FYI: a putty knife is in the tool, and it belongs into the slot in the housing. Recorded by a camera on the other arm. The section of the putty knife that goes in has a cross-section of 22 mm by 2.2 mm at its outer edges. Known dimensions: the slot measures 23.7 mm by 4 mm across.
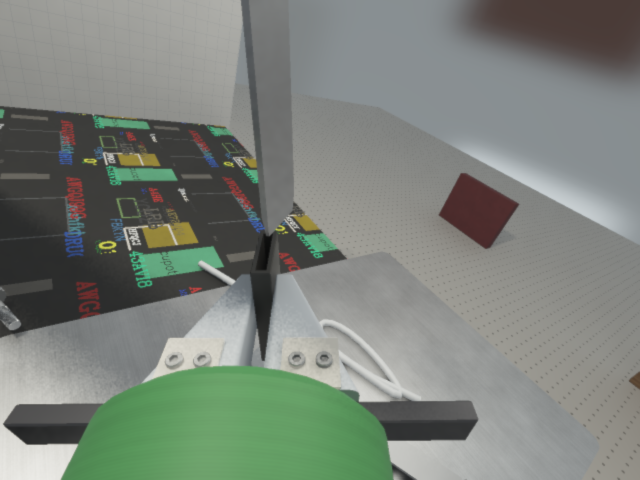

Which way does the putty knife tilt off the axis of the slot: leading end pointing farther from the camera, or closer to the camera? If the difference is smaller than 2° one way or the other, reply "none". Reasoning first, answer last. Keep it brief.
Leading end at [280, 222]
50 mm back along its center line: [271, 78]
If it were straight, that would be at [271, 78]
The difference has a component of 0.0 px farther from the camera
At about 0.61 px/mm, that's 0.0 / 0.61 = 0.0 mm
Its rear end leans asin(0.0 / 50) = 0° that way
=> none
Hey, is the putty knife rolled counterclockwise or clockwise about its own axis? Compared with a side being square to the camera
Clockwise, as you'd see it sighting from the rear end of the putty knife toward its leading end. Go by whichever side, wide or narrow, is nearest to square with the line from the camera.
Clockwise
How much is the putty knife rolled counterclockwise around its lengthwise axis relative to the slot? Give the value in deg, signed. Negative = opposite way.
-22
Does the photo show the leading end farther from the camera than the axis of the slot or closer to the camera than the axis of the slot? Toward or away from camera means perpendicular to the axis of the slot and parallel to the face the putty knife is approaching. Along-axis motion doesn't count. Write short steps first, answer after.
Leading end at [280, 222], slot at [264, 250]
Gap along the axis ≈ 8.7 mm
Pushed straight in, it lands at [281, 241]
Its miss has a component of 8.0 px farther from the camera
Scale that way ≈ 1.5 px/mm
Offset = 8.0 / 1.5 = 5.3 mm
=> Farther
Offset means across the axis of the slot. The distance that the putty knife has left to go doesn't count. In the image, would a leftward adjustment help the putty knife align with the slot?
Yes
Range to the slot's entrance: 12.9 cm
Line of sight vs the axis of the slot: 54°
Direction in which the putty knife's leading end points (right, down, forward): [-0.02, 0.82, 0.57]
